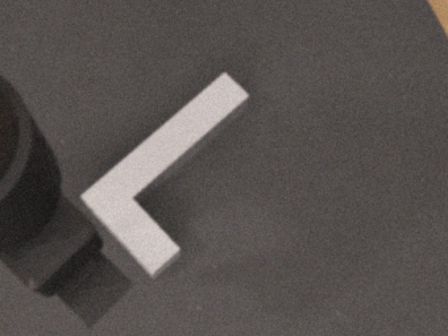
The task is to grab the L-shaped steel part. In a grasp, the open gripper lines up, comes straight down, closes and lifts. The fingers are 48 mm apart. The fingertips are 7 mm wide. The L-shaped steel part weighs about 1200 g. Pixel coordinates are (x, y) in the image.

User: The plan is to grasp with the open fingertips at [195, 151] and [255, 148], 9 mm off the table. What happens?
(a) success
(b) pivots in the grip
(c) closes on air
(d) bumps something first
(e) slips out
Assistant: d
